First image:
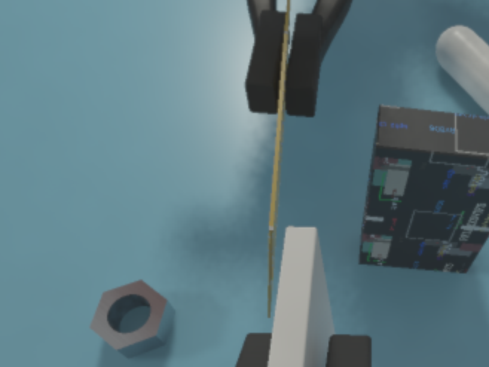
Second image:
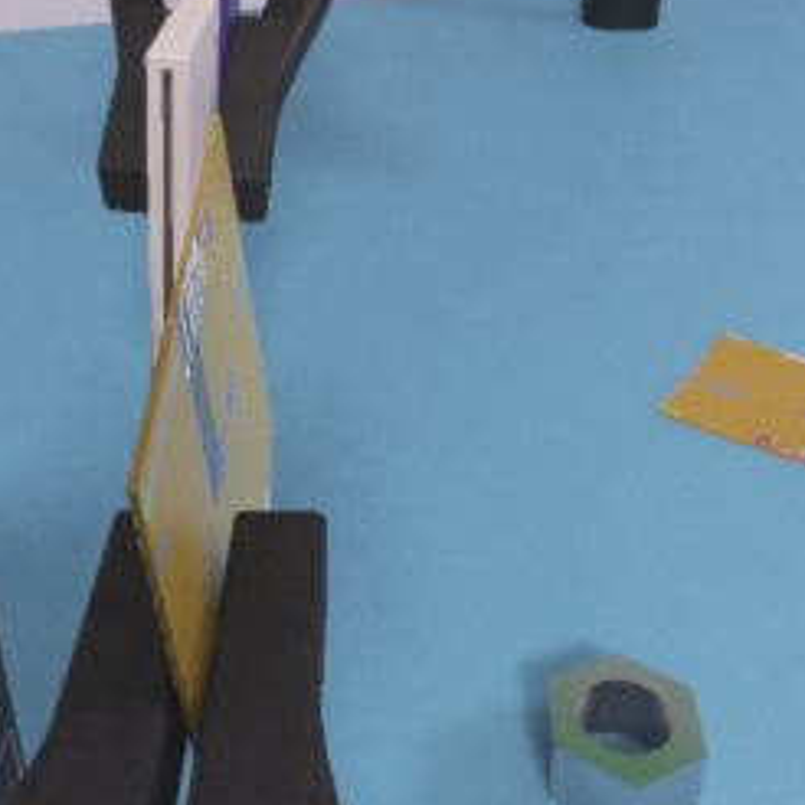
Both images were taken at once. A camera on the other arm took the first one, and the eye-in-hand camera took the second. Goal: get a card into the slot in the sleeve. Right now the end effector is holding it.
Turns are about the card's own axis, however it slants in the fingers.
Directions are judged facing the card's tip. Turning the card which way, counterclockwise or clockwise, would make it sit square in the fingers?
Counterclockwise
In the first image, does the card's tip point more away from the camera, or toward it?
Toward
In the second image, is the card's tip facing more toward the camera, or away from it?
Away
